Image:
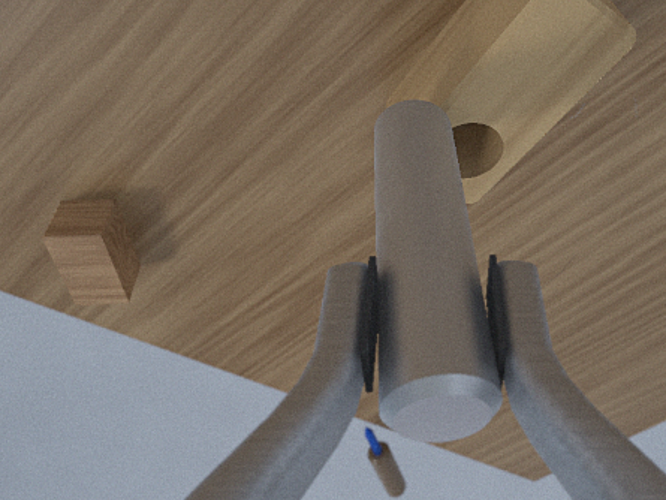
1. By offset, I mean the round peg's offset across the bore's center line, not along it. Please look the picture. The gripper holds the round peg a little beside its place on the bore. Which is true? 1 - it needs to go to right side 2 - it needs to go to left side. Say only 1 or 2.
1

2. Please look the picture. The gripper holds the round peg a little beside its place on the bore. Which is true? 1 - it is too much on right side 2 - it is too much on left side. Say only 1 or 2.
2

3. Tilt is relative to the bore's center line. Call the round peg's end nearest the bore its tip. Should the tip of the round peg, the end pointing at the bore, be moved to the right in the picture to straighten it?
No

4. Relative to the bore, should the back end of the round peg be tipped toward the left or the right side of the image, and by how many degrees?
Toward the right side, 2 degrees

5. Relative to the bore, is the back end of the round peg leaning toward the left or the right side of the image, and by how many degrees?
Toward the left side, 2 degrees

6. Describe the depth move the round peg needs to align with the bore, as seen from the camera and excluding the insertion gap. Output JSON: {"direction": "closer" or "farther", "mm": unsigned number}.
{"direction": "farther", "mm": 15.4}
